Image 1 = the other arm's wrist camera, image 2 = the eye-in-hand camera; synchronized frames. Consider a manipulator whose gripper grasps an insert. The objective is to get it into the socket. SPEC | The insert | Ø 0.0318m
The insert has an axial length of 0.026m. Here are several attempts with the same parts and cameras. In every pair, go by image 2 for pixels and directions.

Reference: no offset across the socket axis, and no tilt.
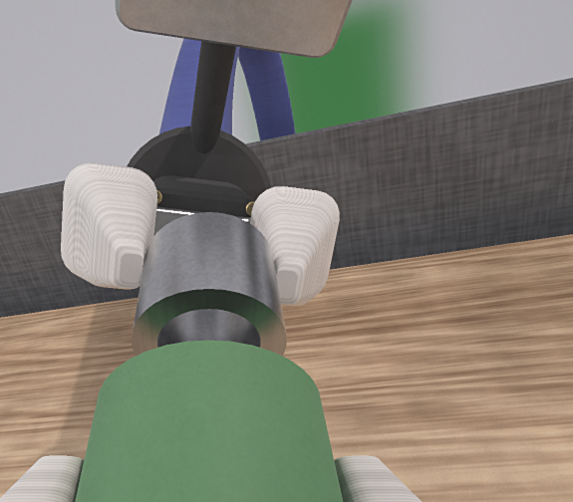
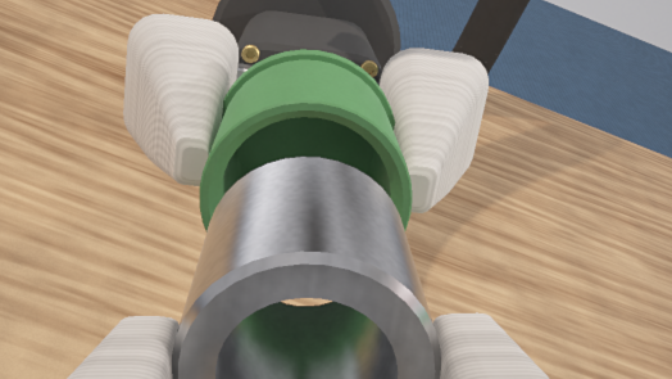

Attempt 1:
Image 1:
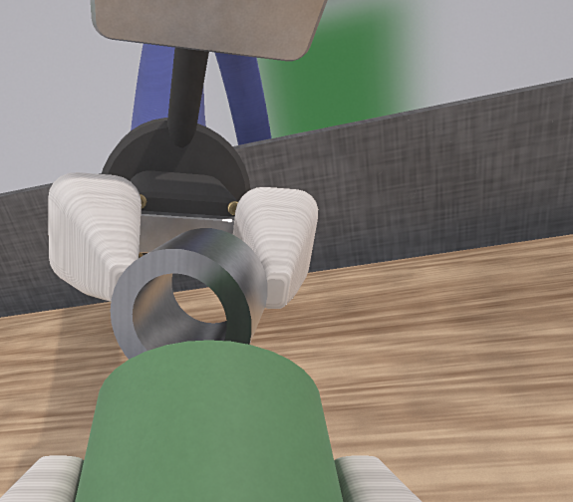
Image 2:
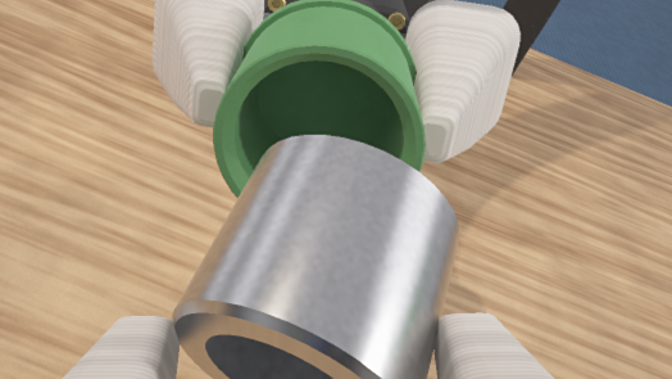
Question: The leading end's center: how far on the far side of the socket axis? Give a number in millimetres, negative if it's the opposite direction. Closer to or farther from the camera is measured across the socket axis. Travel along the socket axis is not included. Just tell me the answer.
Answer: -0.4

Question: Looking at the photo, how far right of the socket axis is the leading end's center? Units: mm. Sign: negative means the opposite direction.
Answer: 6.6

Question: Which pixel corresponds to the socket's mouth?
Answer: (317, 146)

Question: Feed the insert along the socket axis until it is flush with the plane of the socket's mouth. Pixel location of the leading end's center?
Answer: (353, 146)

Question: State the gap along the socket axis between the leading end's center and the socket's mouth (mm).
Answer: 20.7 mm

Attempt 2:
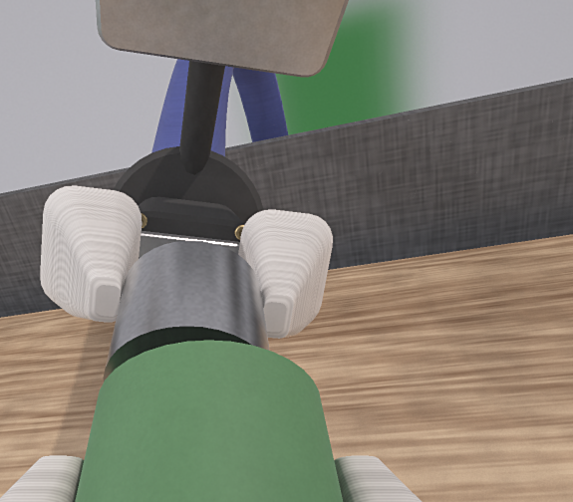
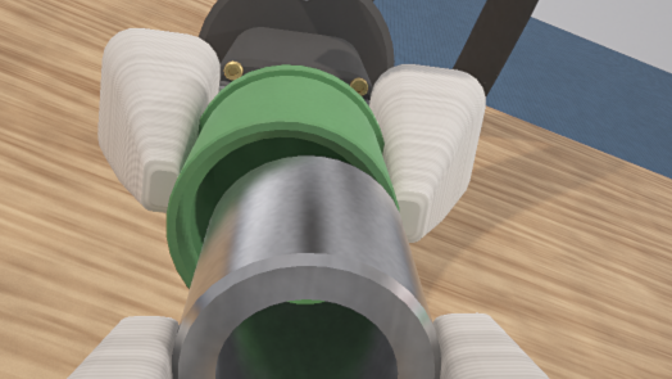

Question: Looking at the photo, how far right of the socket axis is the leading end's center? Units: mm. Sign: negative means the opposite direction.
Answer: 3.8

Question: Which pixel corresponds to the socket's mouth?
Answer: (283, 231)

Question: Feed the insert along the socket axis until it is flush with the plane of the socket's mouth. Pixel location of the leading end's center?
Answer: (306, 232)

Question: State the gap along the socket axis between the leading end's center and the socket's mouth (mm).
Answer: 4.8 mm

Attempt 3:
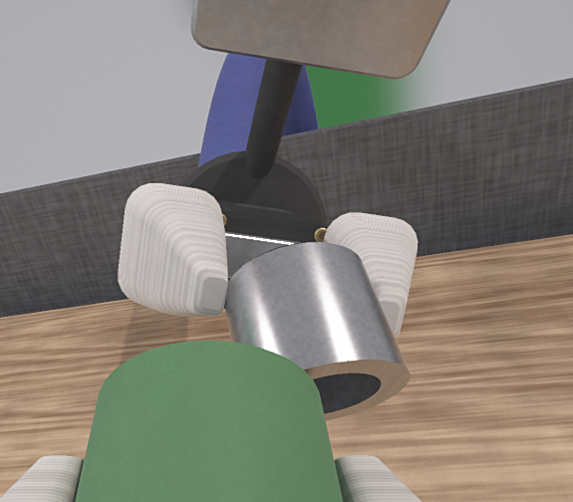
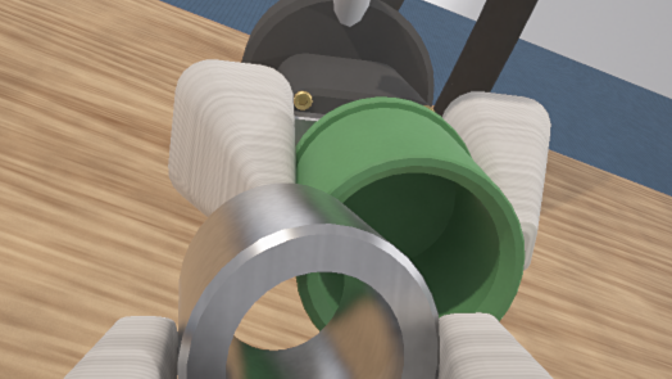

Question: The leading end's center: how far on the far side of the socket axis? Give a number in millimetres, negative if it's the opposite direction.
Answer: -5.3

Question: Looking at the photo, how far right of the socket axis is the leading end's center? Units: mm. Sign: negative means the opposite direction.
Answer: -21.6

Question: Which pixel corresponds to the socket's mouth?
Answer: (411, 266)

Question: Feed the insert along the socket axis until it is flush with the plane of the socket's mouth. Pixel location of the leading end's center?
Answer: (280, 267)

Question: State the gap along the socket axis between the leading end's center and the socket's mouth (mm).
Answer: 4.5 mm

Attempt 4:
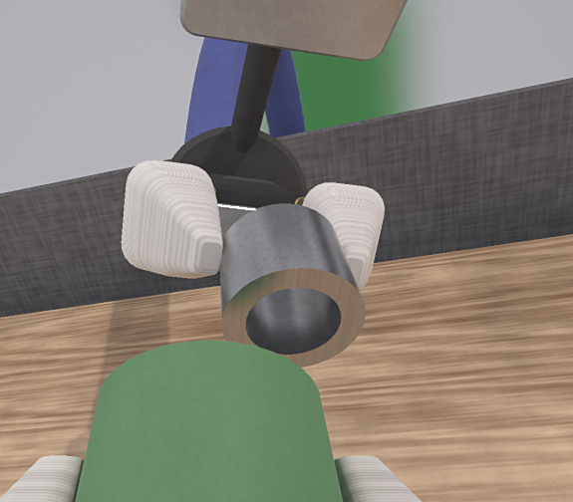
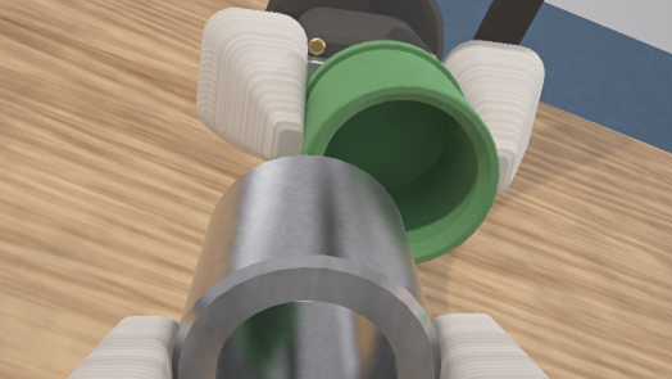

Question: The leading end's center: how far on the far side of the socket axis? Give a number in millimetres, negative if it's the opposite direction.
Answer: -3.5

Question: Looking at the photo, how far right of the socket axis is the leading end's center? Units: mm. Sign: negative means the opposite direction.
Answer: -18.6

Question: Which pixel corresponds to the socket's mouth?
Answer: (400, 179)

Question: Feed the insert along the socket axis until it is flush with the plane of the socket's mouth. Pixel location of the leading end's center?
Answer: (305, 179)

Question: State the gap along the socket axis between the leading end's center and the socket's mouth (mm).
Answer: 23.4 mm
